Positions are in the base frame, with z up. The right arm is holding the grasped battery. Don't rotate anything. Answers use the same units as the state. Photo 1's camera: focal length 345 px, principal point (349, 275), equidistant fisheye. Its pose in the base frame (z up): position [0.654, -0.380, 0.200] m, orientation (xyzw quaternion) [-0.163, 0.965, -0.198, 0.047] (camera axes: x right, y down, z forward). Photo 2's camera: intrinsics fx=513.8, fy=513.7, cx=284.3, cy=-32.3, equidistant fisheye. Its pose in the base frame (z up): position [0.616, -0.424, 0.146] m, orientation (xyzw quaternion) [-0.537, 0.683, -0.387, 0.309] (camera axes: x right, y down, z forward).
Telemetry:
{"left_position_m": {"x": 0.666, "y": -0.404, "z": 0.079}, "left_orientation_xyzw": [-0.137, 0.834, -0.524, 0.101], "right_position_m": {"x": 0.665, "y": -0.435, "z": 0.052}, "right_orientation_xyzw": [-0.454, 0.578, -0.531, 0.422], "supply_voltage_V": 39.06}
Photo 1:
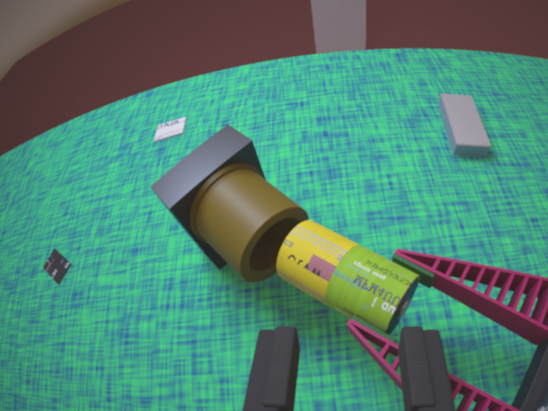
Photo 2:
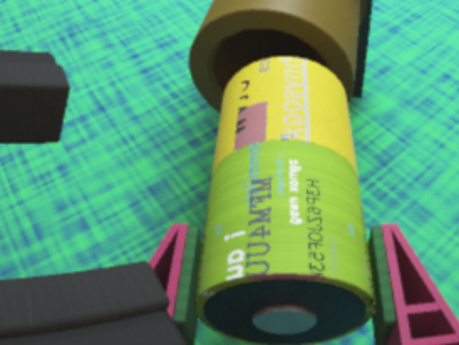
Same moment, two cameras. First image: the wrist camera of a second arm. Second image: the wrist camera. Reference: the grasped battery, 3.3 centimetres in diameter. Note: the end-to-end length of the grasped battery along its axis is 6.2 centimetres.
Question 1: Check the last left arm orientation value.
[-0.137, 0.834, -0.524, 0.101]

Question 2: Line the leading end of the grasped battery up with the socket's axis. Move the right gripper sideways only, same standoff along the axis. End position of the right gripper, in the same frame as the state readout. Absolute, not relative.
{"x": 0.667, "y": -0.429, "z": 0.052}

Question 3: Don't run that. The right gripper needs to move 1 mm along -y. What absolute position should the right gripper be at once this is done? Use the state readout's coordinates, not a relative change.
{"x": 0.665, "y": -0.436, "z": 0.052}
